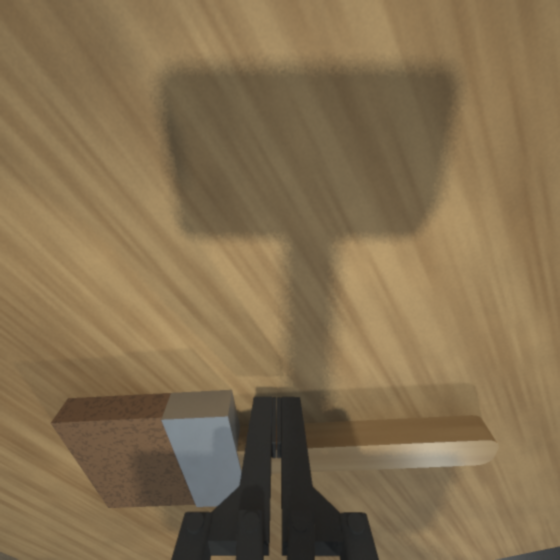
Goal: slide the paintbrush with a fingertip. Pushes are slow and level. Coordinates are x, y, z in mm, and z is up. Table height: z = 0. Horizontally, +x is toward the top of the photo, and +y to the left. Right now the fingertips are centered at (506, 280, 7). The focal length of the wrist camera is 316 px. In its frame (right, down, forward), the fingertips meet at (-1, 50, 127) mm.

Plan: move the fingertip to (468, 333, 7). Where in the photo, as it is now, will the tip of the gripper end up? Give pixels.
(163, 459)

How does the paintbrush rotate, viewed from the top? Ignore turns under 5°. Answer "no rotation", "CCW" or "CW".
CCW

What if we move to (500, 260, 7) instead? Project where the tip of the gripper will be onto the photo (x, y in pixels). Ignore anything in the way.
(326, 413)
